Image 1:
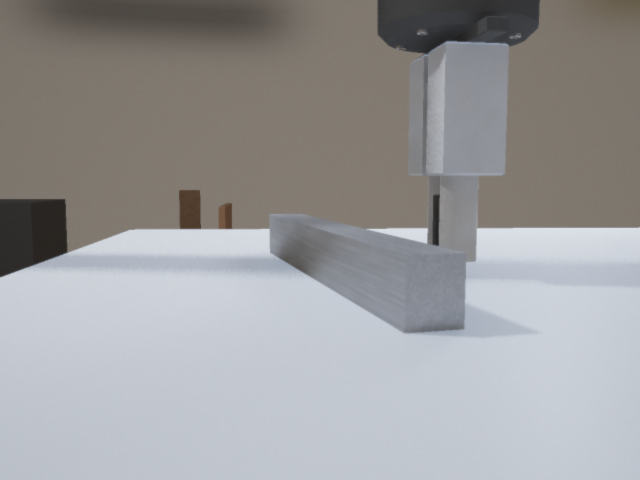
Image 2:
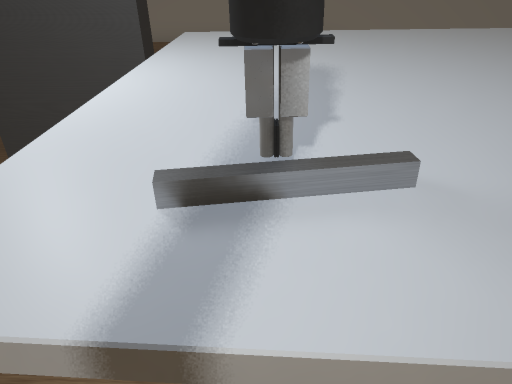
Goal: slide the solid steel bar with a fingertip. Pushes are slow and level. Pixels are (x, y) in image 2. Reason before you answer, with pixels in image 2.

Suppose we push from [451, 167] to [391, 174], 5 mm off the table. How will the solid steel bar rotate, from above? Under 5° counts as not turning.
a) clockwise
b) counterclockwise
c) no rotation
Center of mass: [288, 178]
Looking along the push, its line passes 1 mm left of the center of mass.
That leaves almost no lever to turn it.
Answer: c
